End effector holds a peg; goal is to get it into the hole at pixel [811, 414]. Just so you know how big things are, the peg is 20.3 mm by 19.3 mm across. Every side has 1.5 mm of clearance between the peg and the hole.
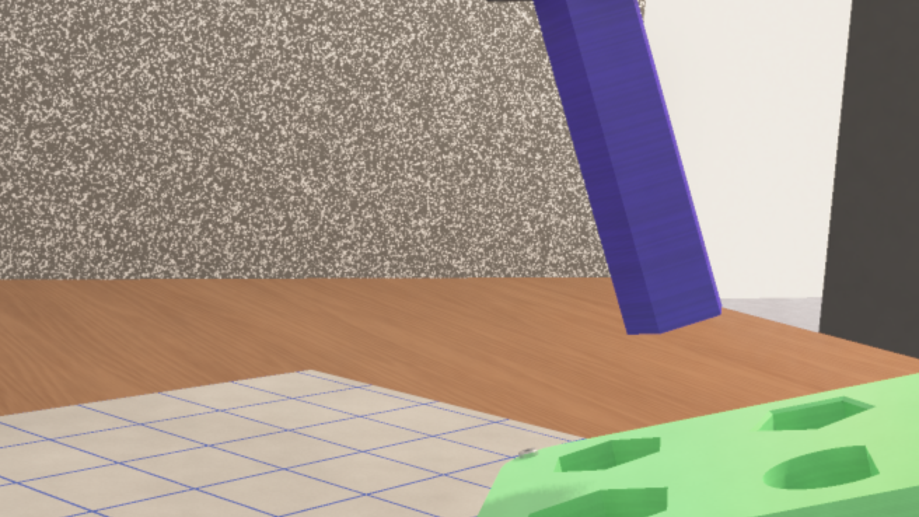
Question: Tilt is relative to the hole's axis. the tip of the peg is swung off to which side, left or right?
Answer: right
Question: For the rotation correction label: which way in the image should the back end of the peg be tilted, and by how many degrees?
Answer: Right, 3°
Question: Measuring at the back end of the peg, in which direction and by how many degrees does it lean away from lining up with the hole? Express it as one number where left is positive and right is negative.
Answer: +3°
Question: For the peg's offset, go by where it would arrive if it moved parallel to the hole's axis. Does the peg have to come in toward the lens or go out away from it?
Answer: out
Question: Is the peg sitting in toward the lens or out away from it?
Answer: in
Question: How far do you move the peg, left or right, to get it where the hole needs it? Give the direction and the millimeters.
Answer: 22 mm right
